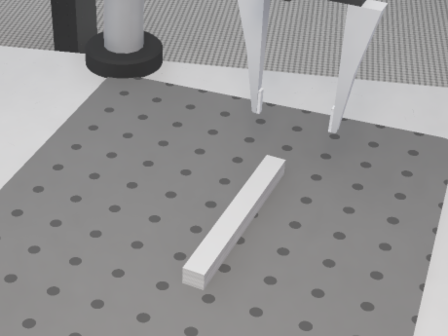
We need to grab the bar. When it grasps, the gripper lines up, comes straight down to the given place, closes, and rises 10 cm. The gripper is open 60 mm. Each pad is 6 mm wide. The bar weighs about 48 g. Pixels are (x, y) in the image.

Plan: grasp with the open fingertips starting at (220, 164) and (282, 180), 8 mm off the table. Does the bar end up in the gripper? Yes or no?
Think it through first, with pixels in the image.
Way in: clear.
The fingers overlap it by 8 mm from their tips.
Width at the pads: 18 mm
Once gripped, the pads press on it head-on.
Weight: about 48 g
Center of mass: (237, 216), 68 mm horizontally from the middle of where it's gripped
The pads can hold that.
Answer: Yes
